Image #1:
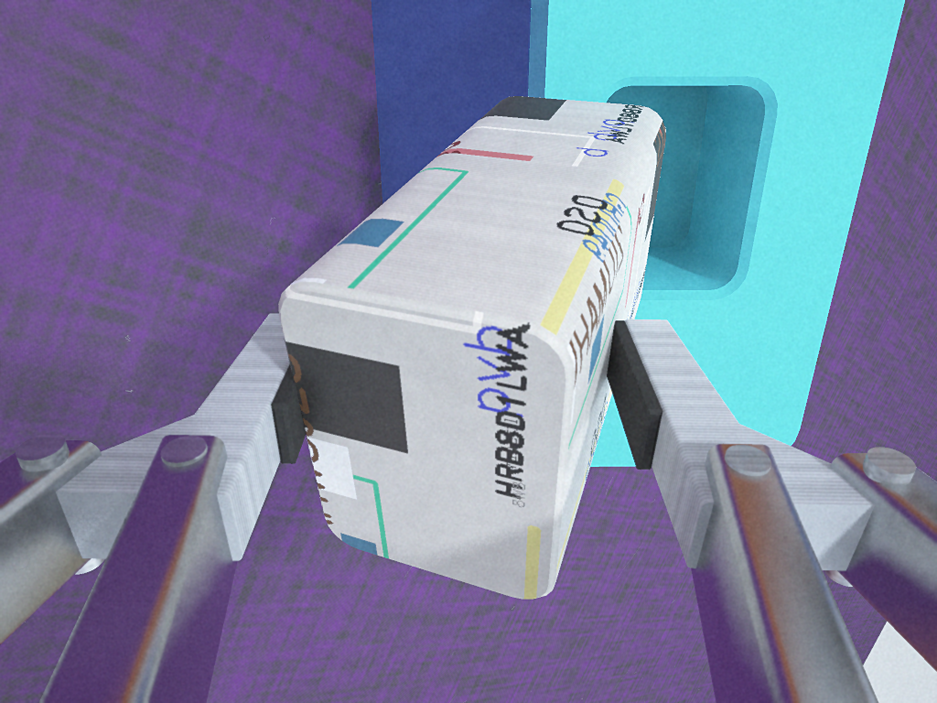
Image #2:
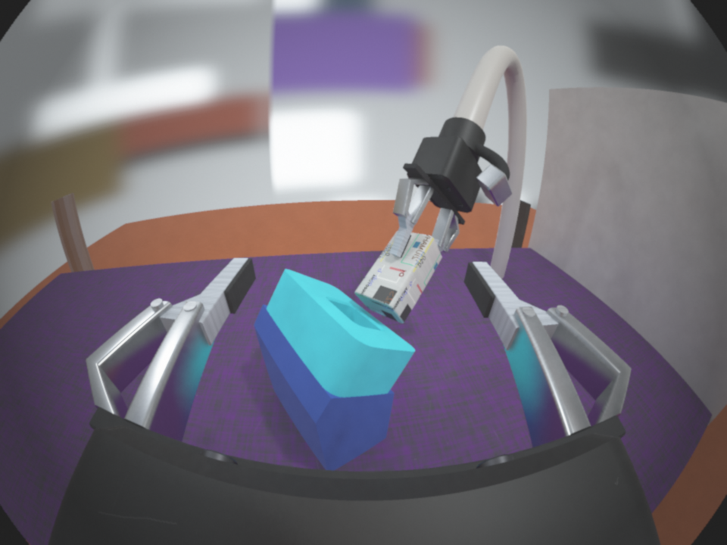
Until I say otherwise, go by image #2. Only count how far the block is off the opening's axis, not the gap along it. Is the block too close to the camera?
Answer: No.
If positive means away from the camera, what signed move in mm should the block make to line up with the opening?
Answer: -21.5 mm
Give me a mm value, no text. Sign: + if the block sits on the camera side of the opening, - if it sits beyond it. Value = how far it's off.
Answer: -21.5
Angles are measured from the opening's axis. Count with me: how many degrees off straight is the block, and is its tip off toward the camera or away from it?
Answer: 23 degrees, toward the camera.
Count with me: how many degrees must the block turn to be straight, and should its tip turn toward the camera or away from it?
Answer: 23 degrees, away from the camera.
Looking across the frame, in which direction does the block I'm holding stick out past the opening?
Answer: To the right.
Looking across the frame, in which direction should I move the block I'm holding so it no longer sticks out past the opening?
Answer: To the left.
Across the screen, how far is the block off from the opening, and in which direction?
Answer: 16.7 mm to the right
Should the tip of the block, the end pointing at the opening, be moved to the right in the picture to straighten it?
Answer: Yes
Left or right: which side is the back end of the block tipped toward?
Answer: Right
